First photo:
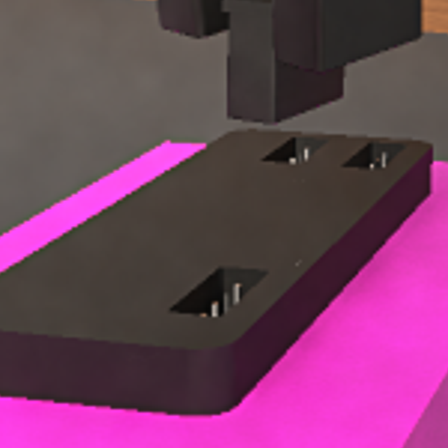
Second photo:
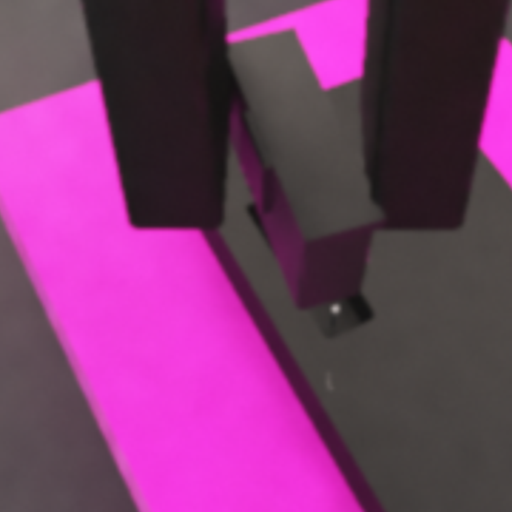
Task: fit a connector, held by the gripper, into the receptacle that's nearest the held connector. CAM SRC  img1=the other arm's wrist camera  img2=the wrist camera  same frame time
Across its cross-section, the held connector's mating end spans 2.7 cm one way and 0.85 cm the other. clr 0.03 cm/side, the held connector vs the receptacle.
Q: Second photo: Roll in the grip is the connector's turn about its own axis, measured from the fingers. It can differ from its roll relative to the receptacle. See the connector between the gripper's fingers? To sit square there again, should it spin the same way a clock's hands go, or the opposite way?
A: It should spin the same way as a clock's hands, by 20°.
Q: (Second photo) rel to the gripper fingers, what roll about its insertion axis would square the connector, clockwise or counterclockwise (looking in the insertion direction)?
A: clockwise
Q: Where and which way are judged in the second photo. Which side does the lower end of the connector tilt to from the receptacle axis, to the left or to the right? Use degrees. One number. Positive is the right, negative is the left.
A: 2
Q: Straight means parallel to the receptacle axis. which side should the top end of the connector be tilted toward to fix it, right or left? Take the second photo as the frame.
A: right
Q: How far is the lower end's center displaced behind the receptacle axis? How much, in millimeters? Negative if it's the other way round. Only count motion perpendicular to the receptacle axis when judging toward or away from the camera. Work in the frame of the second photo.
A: -11.2
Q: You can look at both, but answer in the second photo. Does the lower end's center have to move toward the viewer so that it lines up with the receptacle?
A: no
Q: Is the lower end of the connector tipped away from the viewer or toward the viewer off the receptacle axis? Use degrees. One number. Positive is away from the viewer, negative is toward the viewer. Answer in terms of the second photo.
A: 1
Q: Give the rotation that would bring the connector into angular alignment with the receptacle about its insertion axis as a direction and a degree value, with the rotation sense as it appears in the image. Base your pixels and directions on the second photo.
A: anticlockwise 9 deg
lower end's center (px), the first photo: x=286, y=107
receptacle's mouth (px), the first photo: x=220, y=290
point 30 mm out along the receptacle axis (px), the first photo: x=218, y=106
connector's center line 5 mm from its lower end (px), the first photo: x=287, y=75
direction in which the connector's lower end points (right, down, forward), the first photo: [-0.06, 0.91, 0.41]
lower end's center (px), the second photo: x=293, y=213
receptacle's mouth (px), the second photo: x=308, y=260
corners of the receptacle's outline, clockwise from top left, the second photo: x=243, y=206, x=292, y=186, x=377, y=317, x=327, y=341
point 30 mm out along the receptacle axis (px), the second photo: x=328, y=144
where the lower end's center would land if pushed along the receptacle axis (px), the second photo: x=279, y=318
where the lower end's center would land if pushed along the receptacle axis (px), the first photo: x=286, y=283
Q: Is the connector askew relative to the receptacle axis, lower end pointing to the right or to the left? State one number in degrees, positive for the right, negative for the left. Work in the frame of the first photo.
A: -2
